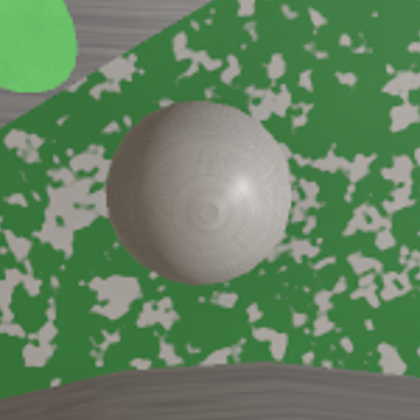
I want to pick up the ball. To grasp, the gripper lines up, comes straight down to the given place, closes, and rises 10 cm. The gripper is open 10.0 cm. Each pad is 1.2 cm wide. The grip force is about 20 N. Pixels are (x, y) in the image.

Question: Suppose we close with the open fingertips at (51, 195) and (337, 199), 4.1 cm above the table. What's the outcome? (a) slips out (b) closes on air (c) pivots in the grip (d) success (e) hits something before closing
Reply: d
